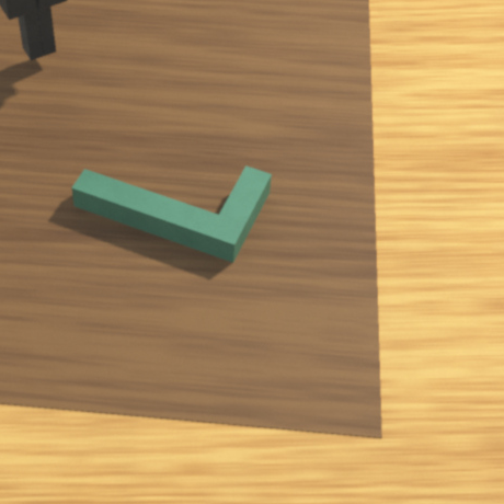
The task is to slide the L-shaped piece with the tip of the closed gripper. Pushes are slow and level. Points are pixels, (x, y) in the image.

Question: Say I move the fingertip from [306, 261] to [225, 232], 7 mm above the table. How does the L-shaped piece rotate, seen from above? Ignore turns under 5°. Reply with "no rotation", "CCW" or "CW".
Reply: no rotation
